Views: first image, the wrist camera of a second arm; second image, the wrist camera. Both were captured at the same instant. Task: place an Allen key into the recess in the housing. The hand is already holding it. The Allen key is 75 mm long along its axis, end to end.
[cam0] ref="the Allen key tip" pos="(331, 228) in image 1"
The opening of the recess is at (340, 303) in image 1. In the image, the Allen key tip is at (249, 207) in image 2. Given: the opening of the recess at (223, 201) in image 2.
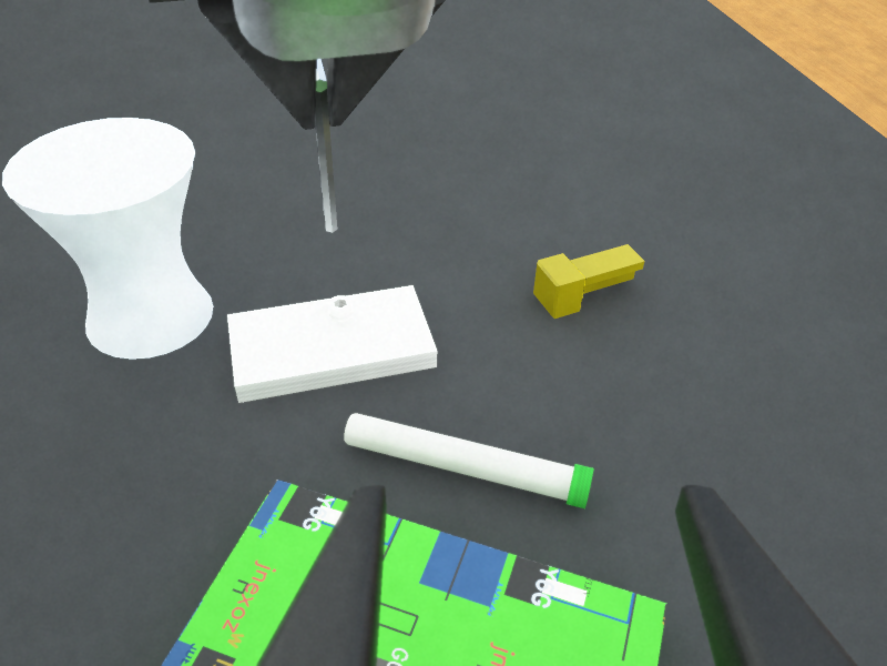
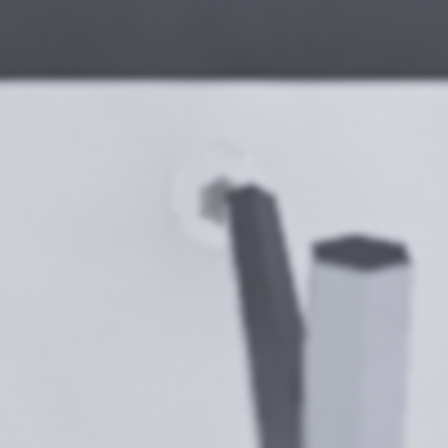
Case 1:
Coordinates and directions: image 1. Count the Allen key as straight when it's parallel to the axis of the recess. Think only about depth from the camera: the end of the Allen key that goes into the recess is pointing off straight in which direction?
Away from the camera
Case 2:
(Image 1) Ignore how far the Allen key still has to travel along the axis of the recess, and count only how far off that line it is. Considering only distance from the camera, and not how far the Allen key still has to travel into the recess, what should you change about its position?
Move it closer to the camera
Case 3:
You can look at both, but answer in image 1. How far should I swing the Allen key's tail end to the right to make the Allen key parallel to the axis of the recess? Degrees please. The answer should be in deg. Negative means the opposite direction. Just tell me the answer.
-0.5
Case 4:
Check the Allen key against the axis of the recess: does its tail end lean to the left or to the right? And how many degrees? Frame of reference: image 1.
right, 0.5°
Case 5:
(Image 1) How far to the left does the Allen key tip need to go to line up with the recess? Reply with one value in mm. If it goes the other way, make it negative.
-0.7
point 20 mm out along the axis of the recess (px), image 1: (336, 266)
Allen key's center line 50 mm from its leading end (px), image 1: (323, 133)
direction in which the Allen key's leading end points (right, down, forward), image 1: [-0.06, 0.55, 0.84]
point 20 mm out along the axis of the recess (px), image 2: (237, 227)
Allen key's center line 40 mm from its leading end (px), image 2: (287, 420)
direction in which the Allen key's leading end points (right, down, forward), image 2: [0.02, -0.30, 0.95]
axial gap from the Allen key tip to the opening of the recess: 36.6 mm
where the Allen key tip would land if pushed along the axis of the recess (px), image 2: (220, 164)
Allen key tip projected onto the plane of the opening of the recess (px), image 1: (338, 297)
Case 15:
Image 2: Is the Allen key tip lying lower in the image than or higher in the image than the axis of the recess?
higher
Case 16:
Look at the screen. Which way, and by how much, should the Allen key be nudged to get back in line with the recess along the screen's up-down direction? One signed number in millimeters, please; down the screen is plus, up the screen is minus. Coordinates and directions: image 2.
+4.0 mm
